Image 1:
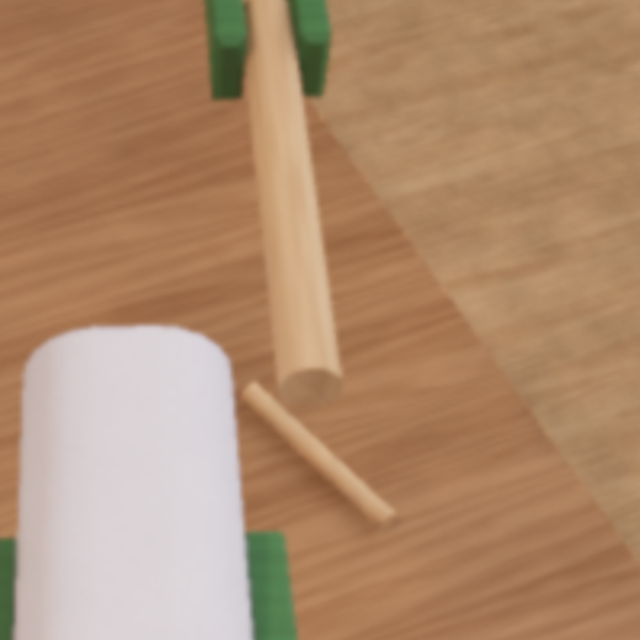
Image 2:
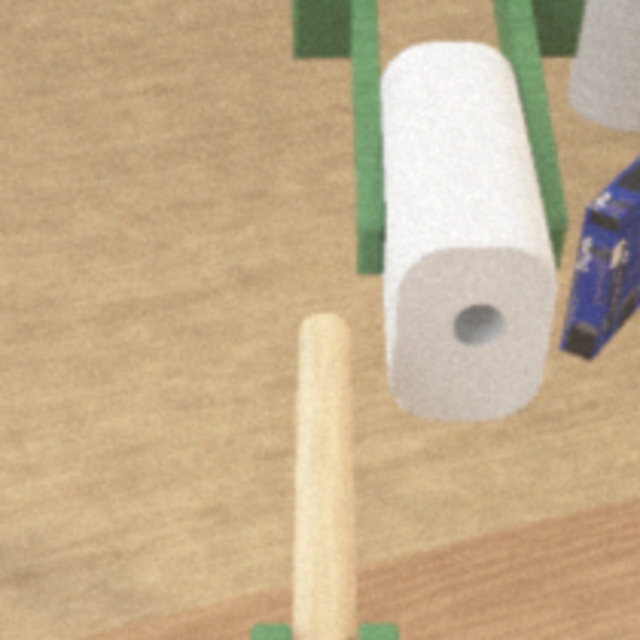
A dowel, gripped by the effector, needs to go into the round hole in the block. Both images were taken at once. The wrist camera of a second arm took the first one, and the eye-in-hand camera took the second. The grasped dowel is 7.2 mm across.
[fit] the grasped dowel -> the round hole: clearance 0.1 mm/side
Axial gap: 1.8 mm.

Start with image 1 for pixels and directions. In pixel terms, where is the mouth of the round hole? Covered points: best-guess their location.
[119, 404]
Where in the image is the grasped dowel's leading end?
[310, 388]
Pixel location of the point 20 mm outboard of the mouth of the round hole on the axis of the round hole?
[117, 276]
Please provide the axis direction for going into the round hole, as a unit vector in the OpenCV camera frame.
[0.01, 0.82, -0.57]
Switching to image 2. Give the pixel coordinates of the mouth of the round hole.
[478, 325]
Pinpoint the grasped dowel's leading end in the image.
[324, 334]
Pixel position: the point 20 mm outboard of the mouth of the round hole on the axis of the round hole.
[491, 418]
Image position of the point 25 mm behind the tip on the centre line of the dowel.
[324, 453]
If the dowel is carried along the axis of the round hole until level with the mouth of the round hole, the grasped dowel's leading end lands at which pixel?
[324, 326]
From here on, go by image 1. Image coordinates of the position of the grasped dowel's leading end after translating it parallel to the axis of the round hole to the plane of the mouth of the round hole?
[311, 400]
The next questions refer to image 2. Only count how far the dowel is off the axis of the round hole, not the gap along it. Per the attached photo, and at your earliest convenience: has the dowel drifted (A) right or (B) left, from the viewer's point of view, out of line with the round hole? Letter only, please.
B
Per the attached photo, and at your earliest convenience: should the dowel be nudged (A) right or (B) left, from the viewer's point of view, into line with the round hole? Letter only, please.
A
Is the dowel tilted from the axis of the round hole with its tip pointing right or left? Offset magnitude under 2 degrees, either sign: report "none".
none
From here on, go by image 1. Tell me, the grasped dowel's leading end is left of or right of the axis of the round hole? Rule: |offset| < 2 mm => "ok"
Right
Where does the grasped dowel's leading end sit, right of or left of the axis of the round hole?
Right
